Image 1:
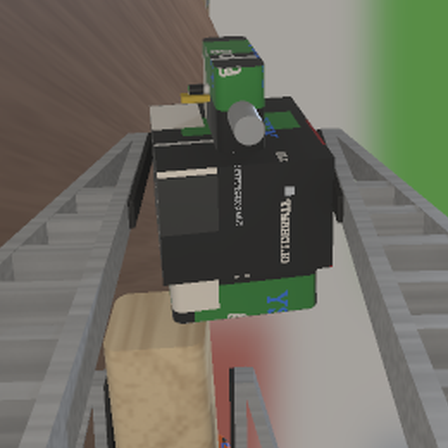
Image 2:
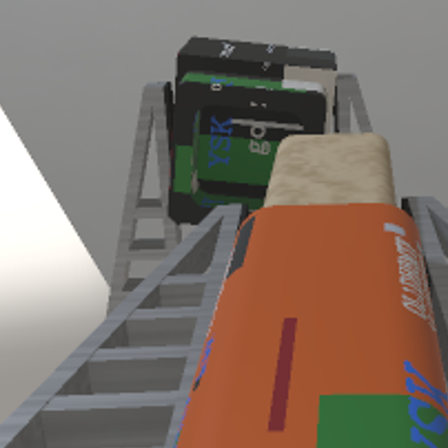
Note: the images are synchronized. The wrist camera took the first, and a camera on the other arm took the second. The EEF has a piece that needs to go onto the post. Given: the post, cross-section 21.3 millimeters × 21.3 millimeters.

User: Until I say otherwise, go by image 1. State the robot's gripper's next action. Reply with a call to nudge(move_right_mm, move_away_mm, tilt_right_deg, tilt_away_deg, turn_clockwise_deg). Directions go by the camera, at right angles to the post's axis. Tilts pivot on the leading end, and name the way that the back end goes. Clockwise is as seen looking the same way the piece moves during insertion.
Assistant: nudge(-18.0, -1.8, -2, 3, 8)
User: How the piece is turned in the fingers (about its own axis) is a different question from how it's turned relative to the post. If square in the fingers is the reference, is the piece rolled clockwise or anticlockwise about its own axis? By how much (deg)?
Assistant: 8° anticlockwise
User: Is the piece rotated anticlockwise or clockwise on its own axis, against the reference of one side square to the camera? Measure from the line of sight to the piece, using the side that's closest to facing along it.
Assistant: anticlockwise
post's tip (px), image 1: (157, 318)
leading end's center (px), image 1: (236, 275)
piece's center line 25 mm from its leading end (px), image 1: (233, 173)
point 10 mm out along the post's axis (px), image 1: (153, 277)
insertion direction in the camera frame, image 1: [0.05, 0.97, 0.24]
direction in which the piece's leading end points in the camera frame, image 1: [0.01, 0.96, 0.29]
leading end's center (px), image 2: (246, 160)
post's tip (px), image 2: (334, 186)
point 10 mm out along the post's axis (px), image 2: (335, 168)
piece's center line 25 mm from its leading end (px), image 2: (254, 129)
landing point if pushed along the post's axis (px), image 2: (242, 172)
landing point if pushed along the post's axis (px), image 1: (238, 304)
